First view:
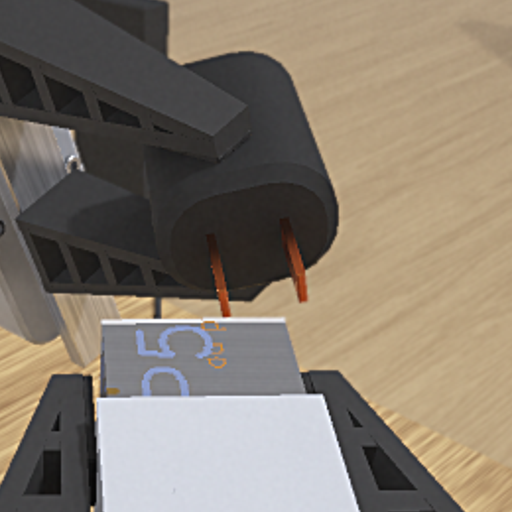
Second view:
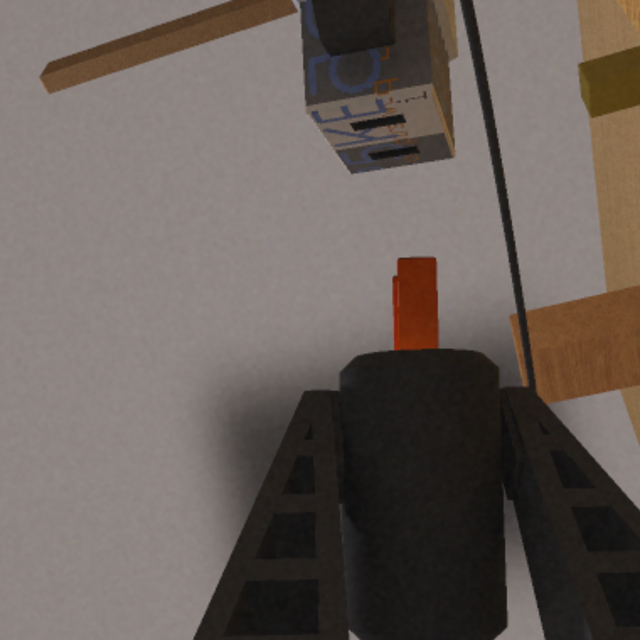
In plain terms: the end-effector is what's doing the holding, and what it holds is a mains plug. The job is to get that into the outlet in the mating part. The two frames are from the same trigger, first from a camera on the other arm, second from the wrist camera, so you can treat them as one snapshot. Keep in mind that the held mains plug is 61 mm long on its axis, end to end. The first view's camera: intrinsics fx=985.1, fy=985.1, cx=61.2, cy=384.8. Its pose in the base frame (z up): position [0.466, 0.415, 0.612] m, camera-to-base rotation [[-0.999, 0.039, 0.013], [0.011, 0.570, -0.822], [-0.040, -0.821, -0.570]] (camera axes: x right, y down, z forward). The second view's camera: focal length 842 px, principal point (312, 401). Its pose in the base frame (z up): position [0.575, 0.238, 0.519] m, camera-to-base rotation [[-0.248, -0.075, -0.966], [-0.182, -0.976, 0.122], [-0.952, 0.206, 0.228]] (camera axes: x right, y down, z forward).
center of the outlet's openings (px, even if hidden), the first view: (187, 364)
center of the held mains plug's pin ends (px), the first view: (263, 297)
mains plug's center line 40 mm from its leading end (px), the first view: (229, 164)
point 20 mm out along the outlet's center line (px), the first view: (173, 284)
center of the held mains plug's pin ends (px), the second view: (413, 267)
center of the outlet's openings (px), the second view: (386, 138)
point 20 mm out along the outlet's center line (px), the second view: (394, 264)
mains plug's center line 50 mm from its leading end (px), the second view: (421, 565)
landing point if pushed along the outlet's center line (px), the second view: (406, 169)
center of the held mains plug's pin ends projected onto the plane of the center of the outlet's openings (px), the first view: (282, 366)
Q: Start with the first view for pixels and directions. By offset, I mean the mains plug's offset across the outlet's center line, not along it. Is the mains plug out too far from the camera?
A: Yes
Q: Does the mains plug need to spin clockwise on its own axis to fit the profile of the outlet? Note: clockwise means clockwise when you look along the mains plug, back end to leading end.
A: no
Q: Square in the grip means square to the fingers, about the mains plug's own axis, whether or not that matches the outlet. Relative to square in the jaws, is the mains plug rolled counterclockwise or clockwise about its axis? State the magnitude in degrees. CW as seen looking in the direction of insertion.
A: counterclockwise, 3°
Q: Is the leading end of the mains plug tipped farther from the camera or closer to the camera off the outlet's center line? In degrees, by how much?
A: farther, 2°
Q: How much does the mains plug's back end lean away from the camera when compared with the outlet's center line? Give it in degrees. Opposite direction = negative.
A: -2
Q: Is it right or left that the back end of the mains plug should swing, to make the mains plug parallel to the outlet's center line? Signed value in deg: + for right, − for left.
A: -1
